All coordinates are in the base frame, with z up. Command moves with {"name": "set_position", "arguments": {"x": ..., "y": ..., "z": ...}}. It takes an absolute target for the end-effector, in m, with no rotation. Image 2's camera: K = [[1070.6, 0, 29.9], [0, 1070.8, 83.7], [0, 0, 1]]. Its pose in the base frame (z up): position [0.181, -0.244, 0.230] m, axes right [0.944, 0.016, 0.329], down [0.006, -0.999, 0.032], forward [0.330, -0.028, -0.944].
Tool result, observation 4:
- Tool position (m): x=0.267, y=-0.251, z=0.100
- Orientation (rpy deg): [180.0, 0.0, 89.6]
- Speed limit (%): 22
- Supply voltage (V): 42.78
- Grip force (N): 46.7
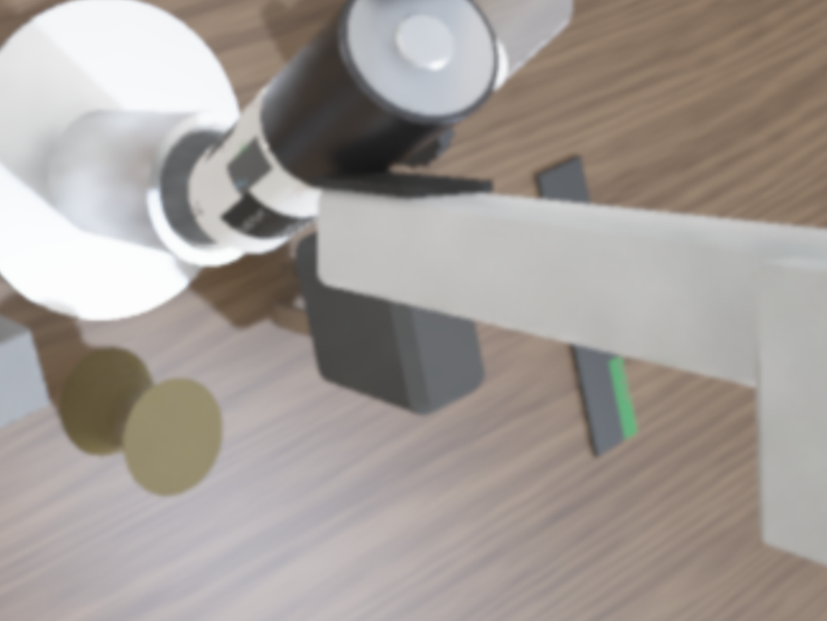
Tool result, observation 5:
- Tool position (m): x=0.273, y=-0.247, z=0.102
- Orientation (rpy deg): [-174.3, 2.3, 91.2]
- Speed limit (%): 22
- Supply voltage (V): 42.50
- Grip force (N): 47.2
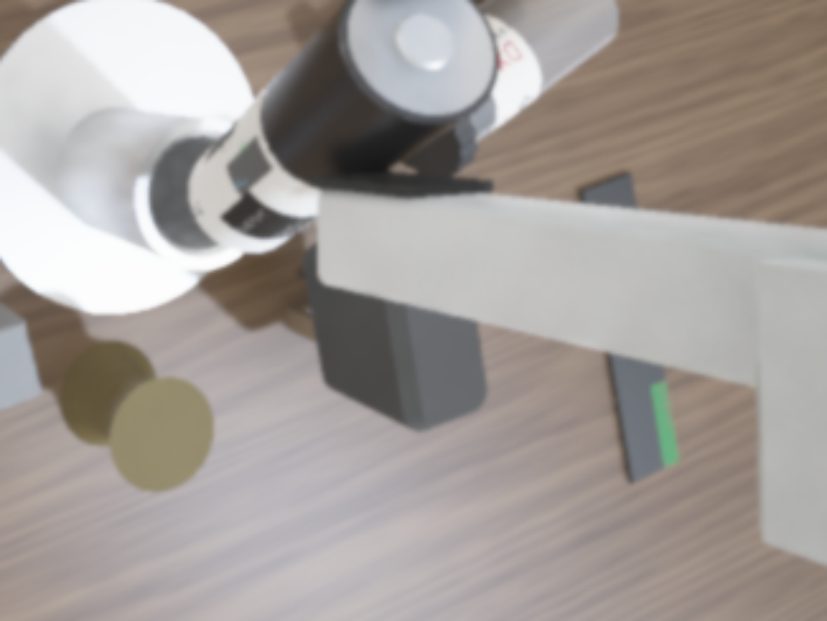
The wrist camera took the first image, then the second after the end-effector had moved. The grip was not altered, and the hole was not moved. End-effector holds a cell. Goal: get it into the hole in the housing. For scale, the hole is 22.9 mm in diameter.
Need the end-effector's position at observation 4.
x=0.267, y=-0.251, z=0.100

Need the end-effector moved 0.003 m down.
{"name": "set_position", "arguments": {"x": 0.273, "y": -0.247, "z": 0.099}}
